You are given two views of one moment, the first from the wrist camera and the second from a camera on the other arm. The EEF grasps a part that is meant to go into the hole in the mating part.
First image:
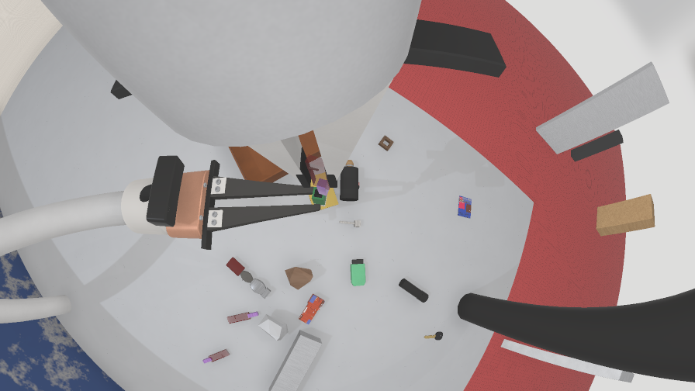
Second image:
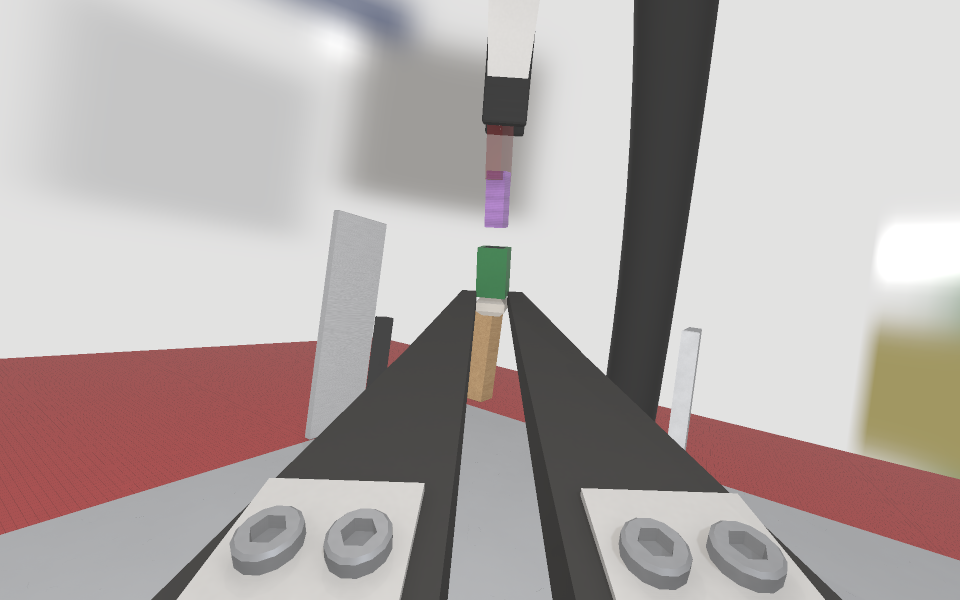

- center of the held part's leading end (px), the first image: [324, 191]
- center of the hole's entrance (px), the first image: [318, 193]
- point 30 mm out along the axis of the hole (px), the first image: [315, 181]
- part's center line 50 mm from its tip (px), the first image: [317, 166]
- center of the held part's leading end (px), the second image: [496, 227]
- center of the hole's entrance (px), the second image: [494, 247]
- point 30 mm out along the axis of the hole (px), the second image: [499, 157]
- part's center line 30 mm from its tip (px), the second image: [500, 138]
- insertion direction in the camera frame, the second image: [-0.04, 0.98, 0.20]
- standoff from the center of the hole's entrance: 6.7 mm
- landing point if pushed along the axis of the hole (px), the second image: [495, 246]
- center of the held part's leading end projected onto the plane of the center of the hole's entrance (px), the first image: [324, 193]
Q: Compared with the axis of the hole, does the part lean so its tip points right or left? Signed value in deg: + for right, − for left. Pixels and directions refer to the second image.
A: 0
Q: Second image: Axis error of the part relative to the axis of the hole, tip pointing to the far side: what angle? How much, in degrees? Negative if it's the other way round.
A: 1
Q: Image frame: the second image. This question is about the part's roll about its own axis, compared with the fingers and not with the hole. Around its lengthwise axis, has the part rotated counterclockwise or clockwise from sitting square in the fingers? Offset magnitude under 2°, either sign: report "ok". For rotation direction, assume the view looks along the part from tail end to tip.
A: clockwise
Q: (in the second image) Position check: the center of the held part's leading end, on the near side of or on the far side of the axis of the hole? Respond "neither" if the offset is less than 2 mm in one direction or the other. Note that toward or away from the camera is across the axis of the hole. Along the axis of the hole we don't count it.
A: far side
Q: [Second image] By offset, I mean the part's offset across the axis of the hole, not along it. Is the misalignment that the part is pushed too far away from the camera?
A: Yes
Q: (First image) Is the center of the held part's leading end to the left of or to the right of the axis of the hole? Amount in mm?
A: right, 5.0 mm
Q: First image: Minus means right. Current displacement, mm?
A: -5.0 mm
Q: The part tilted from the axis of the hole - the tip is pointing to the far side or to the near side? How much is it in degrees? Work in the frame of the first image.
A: 0°
